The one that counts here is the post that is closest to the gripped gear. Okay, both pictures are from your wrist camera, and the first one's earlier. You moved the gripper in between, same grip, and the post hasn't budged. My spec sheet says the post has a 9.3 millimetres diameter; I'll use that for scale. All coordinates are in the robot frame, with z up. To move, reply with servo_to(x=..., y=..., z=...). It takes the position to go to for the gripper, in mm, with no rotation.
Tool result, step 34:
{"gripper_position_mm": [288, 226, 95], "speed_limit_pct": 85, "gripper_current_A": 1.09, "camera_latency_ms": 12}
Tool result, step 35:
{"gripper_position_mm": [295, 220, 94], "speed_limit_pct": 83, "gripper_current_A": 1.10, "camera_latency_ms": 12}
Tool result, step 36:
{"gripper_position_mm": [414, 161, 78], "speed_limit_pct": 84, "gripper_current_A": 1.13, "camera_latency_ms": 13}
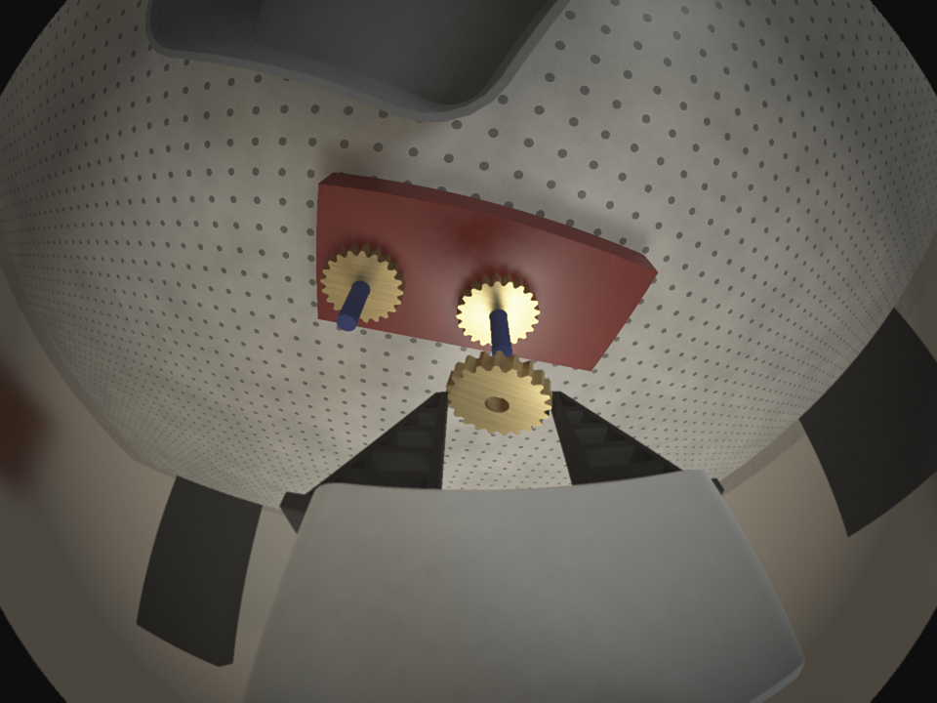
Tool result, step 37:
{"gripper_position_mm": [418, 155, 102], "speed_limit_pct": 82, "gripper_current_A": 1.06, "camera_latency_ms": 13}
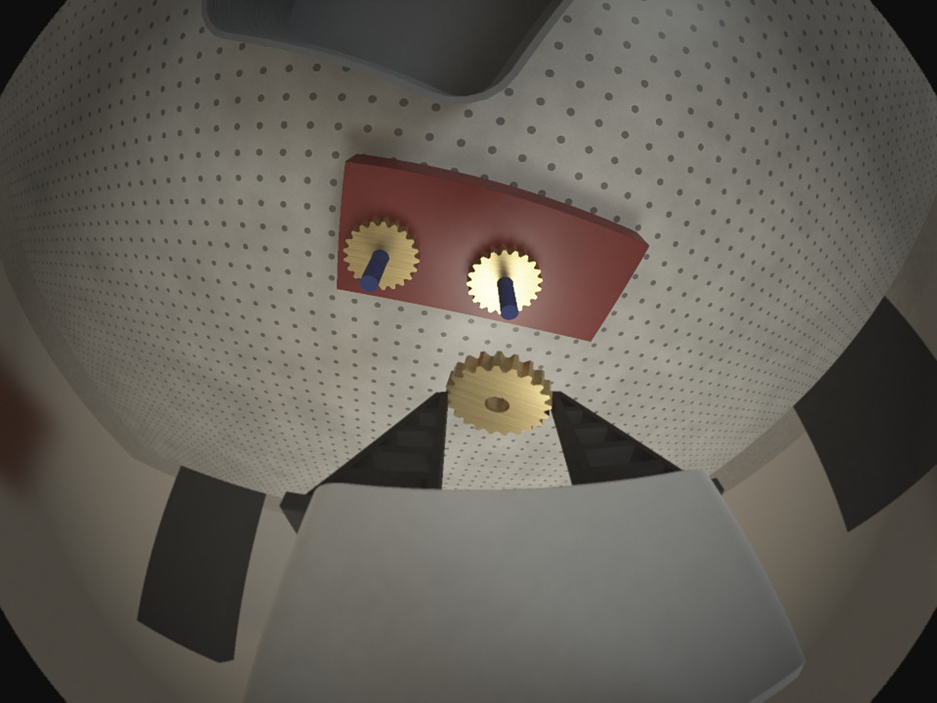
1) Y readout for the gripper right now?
155 mm
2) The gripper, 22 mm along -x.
servo_to(x=396, y=155, z=102)
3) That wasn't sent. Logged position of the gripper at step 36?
[414, 161, 78]
